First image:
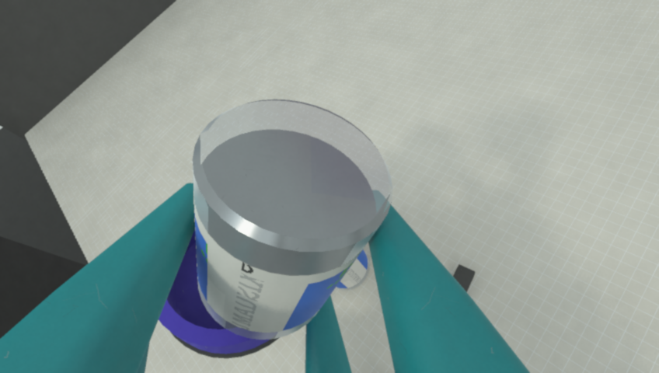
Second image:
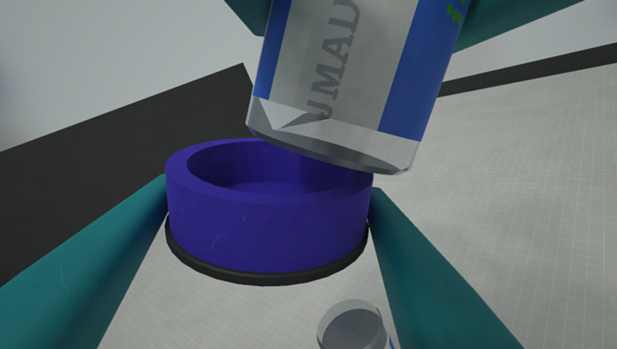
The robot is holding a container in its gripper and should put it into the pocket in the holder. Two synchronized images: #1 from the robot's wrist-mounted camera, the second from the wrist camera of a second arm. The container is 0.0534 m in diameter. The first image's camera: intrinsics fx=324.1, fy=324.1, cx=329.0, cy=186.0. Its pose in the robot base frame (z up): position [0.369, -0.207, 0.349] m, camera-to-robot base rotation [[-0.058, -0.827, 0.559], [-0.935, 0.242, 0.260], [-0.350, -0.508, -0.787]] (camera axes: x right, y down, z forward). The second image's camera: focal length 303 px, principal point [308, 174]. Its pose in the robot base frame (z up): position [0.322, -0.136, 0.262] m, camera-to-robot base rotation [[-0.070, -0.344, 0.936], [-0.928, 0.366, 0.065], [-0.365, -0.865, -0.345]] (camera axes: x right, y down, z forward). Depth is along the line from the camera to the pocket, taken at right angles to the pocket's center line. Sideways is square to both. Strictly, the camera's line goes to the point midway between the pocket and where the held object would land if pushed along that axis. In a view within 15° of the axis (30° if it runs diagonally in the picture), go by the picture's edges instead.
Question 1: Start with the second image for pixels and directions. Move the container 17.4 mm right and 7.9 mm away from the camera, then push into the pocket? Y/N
No. That move goes the wrong way. Swing the container's back end 10° left and 7° towards the camera, pivoting on its leading end. Shift the container 17.4 mm left and 7.9 mm away from the camera. Then guide it straight in.
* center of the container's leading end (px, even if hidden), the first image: [266, 273]
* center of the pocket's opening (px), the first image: [230, 260]
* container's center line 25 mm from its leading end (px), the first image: [275, 243]
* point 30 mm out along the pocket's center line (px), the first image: [217, 230]
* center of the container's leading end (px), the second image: [326, 149]
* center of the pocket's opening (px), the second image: [273, 161]
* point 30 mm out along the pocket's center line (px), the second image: [278, 72]
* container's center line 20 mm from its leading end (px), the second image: [344, 87]
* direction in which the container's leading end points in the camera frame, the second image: [-0.26, 0.94, 0.22]
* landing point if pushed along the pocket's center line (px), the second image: [324, 172]
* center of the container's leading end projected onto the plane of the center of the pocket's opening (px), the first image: [267, 279]
